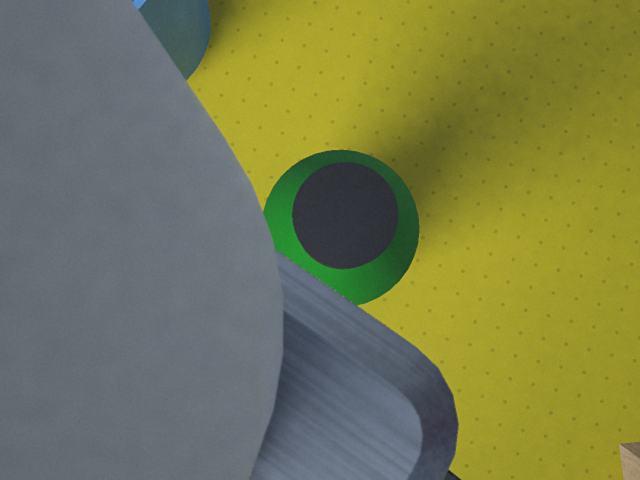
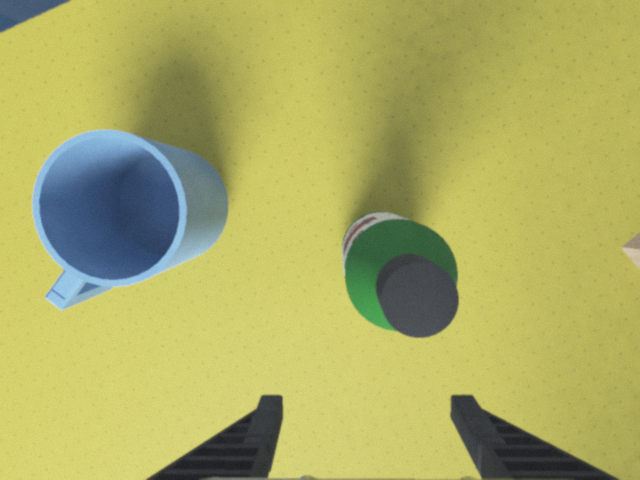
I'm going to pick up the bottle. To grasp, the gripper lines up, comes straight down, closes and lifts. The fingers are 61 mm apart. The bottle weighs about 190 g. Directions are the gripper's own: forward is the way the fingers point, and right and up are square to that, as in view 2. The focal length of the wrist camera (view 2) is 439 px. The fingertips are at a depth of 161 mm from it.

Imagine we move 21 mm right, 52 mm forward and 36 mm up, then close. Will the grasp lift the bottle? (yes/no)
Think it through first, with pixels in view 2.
Open fingertips: (337, 282) and (466, 280)
Their height above the table: 102 mm
Way in: clear.
The fingers overlap it by 50 mm from their tips.
Width at the pads: 51 mm
Once gripped, the pads press on it head-on.
Weight: about 190 g
Center of mass: (390, 262), 3 mm horizontally from the middle of where it's gripped
The pads can hold that.
Answer: yes

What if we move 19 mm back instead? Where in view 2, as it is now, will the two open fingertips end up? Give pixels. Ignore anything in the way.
(276, 436) and (465, 436)
